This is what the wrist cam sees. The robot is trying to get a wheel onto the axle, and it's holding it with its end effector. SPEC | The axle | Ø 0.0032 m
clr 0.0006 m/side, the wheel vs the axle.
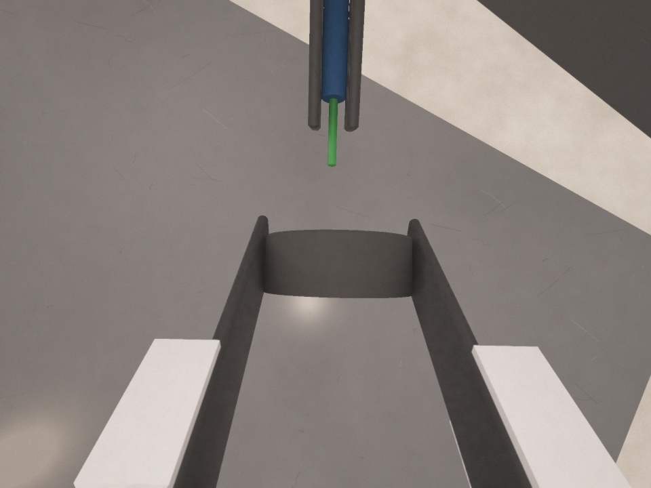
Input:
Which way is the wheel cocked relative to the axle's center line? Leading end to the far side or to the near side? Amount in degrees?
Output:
Far side, 4°
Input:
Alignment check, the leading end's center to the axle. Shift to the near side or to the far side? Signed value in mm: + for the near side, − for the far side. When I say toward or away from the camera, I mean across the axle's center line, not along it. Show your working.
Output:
Leading end at (338, 237), axle at (331, 165)
Gap along the axis ≈ 26.2 mm
Pushed straight on, it lands at (340, 167)
Its miss has a component of 1.4 px to the far side
Scale that way ≈ 0.61 px/mm
Offset = 1.4 / 0.61 = 2.3 mm
So: +2.3
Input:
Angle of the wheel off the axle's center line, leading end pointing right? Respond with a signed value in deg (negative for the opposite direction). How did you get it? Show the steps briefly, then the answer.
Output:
Leading end at (338, 237)
20 mm back along its center line: (337, 291)
If it were straight, that would be at (336, 291)
The difference has a component of 0.5 px right
At about 2.71 px/mm, that's 0.5 / 2.71 = 0.2 mm
Its rear end leans asin(0.2 / 20) = 1° that way, so its leading end points left
So: -1
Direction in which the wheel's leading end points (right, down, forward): [0.02, -1.00, 0.08]
